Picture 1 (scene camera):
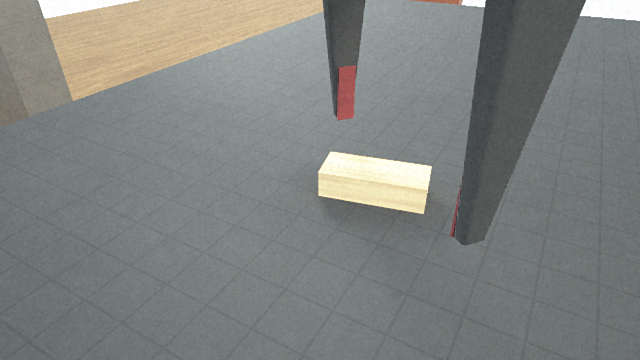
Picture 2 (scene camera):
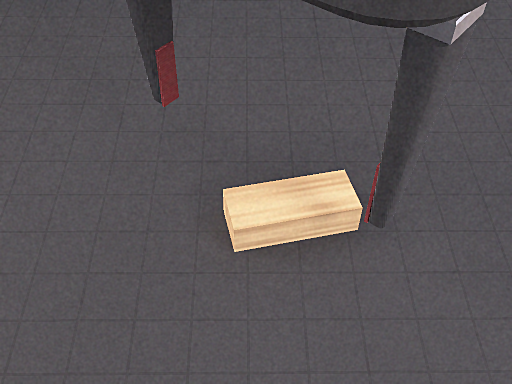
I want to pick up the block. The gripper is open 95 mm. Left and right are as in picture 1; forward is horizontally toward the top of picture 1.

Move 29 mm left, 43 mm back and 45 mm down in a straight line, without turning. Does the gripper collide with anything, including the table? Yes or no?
Yes
